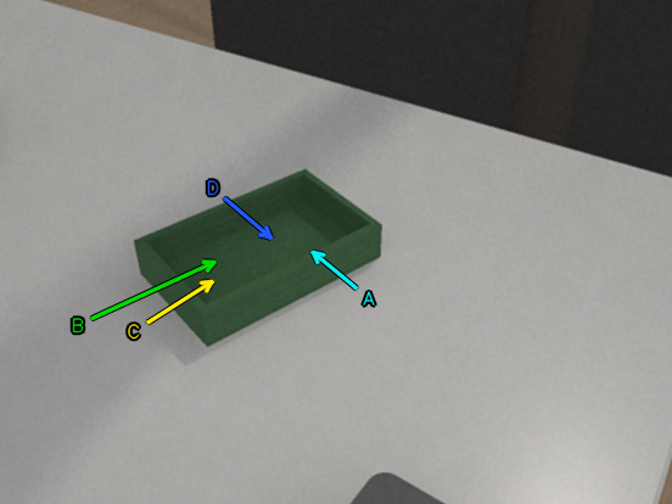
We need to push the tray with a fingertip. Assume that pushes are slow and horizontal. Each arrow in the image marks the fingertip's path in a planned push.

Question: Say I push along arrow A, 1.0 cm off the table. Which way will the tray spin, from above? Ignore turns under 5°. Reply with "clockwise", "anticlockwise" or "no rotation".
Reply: anticlockwise
